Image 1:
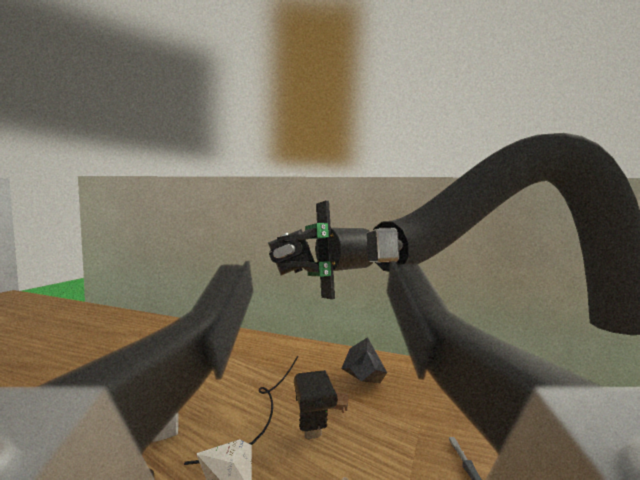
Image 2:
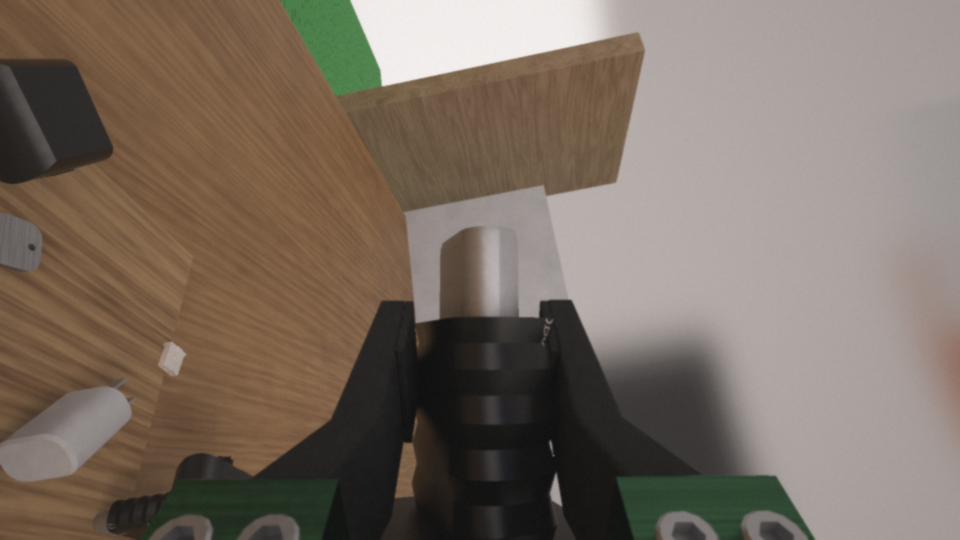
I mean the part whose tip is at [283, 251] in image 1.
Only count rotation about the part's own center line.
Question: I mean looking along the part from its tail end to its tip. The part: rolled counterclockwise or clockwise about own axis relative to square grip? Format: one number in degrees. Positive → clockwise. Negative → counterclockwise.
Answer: 19
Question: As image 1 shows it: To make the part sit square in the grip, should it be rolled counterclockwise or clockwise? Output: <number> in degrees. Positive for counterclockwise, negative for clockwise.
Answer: -19
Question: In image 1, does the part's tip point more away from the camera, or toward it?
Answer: toward
